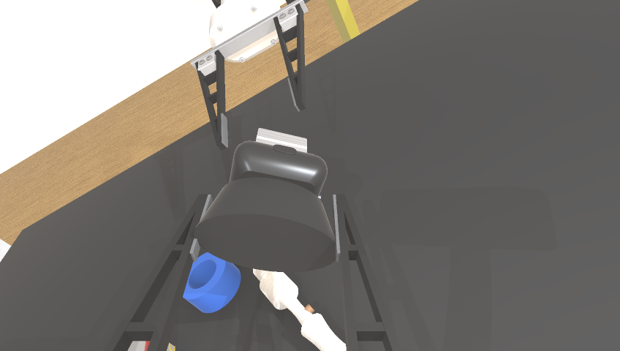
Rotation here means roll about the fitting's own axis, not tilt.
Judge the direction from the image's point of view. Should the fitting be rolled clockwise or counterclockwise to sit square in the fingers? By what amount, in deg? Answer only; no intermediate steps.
Counterclockwise, 15°
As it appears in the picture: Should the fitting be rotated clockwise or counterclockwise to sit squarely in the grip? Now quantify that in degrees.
Counterclockwise, 15°
